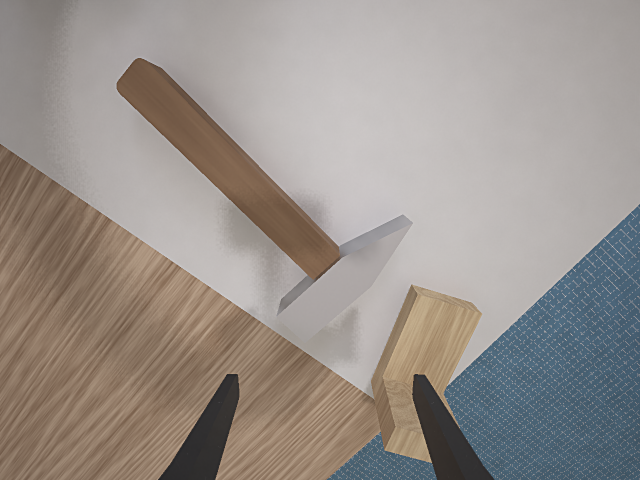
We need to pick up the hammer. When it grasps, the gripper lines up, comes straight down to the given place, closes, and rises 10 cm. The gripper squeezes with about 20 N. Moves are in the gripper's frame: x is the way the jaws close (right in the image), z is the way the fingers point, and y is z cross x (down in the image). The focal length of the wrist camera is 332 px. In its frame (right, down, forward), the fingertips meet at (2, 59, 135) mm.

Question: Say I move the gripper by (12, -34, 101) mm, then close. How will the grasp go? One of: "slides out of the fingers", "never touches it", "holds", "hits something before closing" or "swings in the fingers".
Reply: hits something before closing

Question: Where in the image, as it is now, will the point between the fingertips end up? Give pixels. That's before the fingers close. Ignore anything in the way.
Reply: (343, 238)

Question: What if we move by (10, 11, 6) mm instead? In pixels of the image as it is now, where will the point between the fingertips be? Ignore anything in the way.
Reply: (349, 397)

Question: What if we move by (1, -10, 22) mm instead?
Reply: (327, 334)

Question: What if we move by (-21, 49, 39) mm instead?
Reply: (288, 411)
